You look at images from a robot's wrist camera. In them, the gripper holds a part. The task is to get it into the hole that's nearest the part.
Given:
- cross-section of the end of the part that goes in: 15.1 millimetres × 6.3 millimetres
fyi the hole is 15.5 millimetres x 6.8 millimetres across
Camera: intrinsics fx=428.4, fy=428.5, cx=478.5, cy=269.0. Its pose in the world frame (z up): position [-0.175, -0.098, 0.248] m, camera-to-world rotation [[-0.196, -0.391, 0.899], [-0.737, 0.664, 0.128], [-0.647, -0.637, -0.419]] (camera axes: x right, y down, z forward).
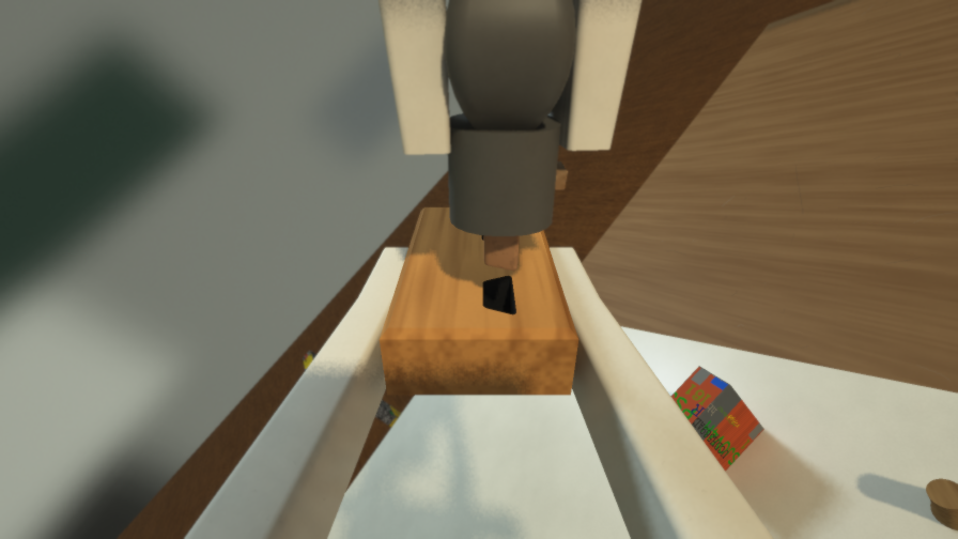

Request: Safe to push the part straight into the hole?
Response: Yes. It's lined up and straight, so guide it straight in.
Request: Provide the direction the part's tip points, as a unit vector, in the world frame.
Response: [0.09, 0.64, -0.76]
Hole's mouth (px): (498, 293)
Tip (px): (499, 253)
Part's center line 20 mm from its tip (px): (502, 155)
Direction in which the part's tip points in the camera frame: [0.00, 0.88, 0.48]
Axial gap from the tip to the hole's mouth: 0.96 cm
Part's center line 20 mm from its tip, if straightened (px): (501, 155)
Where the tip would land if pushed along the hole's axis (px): (498, 293)
